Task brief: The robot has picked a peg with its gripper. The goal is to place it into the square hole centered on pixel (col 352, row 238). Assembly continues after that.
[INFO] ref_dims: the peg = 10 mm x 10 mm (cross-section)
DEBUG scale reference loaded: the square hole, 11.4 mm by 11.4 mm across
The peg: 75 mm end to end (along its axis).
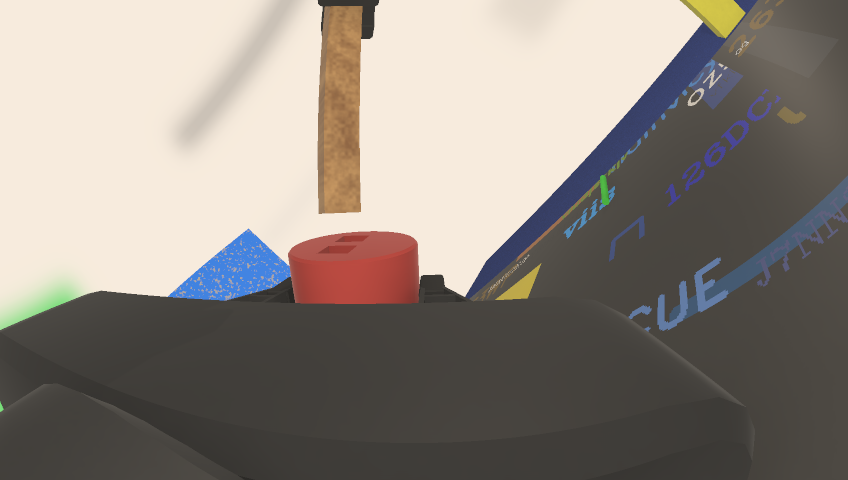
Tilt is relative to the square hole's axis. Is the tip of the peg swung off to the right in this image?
No.
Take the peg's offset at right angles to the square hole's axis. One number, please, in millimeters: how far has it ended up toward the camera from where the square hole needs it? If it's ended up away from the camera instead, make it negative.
+39 mm
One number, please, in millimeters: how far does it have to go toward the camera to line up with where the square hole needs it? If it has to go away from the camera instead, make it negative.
-39 mm
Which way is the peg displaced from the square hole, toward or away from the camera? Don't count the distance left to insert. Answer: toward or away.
toward
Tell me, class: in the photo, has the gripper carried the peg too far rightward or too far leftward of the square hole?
It has carried it too far leftward.
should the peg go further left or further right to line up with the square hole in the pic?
further right
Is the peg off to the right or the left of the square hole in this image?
The left
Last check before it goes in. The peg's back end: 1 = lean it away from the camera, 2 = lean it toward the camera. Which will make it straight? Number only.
2
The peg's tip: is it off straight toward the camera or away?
Toward, by 7°.
